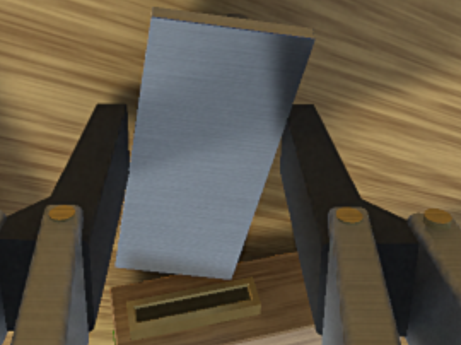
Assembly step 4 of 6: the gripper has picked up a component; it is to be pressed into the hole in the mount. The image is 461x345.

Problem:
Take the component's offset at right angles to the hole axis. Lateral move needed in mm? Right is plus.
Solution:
6 mm
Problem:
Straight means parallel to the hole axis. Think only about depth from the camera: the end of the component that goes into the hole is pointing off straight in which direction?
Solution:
Toward the camera
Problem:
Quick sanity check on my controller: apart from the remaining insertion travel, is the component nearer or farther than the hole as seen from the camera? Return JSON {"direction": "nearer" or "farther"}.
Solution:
{"direction": "farther"}
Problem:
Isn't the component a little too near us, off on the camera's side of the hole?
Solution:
No
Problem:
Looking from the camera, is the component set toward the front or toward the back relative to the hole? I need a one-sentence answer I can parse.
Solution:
It is set toward the back.
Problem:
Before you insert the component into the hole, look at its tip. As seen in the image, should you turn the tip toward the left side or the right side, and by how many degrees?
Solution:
The right side, 10 degrees
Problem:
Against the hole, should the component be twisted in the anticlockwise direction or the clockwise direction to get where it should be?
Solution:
anticlockwise
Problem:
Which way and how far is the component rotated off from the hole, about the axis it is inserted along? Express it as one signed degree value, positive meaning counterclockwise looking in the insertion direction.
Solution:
-13°
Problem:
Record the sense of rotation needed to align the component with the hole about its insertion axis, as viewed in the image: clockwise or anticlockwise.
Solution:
anticlockwise
